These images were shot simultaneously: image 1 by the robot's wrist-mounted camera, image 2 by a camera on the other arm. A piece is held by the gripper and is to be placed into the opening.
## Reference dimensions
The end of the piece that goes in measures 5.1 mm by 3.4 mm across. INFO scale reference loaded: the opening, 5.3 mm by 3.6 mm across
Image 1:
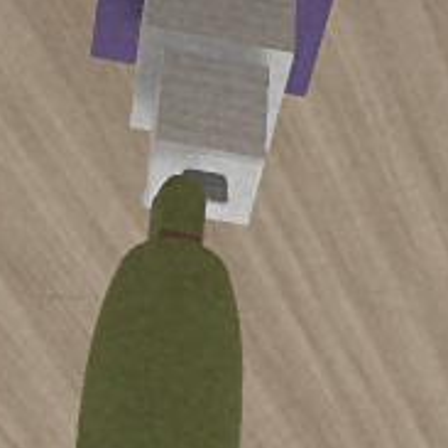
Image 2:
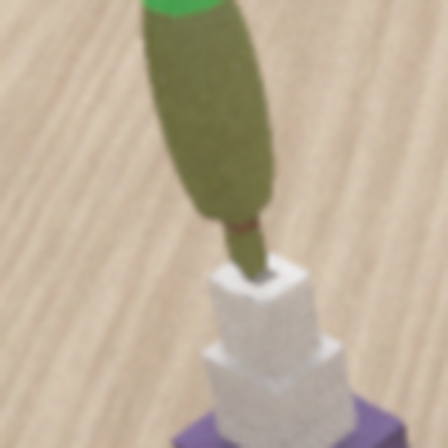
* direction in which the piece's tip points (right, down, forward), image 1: [0.03, -0.83, 0.56]
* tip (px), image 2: (250, 271)
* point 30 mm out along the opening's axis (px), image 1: (184, 442)
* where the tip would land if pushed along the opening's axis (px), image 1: (185, 161)
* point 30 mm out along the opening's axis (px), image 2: (220, 79)
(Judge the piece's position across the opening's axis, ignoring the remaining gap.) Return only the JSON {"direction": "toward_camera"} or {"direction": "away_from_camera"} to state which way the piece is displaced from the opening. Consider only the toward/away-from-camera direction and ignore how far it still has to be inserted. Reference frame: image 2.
{"direction": "toward_camera"}
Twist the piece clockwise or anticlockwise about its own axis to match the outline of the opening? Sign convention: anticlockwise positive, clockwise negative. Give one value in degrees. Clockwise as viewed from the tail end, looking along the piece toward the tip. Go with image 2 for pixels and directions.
4
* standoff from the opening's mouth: 3.2 mm
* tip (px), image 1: (183, 185)
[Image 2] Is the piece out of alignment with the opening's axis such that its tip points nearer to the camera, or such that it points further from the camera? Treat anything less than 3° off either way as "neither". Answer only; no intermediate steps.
neither
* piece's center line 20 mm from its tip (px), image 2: (221, 146)
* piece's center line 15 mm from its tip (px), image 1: (171, 305)
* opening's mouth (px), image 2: (258, 273)
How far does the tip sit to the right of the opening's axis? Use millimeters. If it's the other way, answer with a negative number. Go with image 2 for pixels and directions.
-0.9
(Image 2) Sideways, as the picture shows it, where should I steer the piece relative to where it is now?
Further right
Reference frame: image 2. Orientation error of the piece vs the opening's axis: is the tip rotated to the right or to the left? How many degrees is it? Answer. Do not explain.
1° right
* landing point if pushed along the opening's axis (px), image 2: (253, 290)
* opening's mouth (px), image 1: (202, 186)
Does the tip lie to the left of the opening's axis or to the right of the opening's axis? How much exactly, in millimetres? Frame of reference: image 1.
1.8 mm left
